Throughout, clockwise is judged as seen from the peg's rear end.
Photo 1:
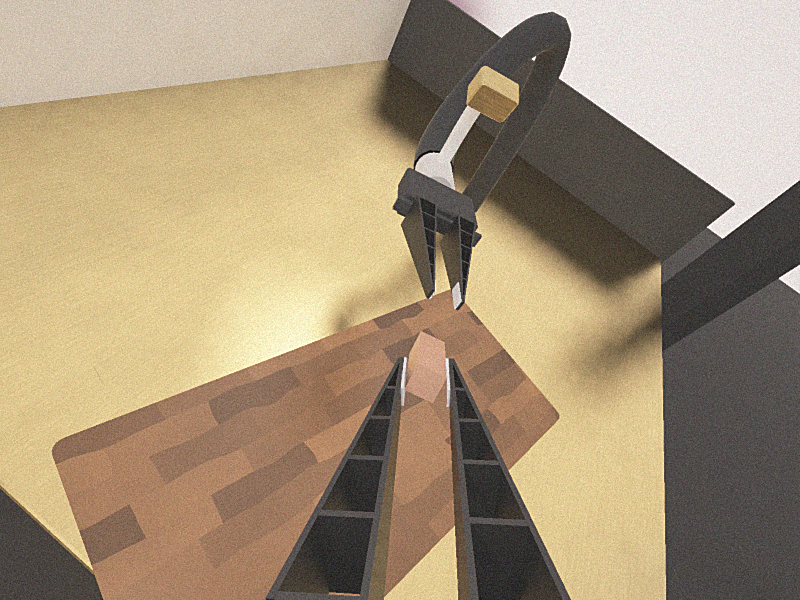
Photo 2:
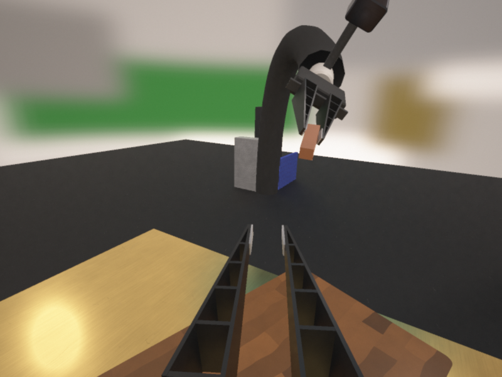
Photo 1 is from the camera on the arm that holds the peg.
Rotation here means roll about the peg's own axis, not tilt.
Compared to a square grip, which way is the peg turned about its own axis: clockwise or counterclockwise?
Clockwise
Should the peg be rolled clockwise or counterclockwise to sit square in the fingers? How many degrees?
Counterclockwise, 26°
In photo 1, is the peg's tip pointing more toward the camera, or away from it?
Away
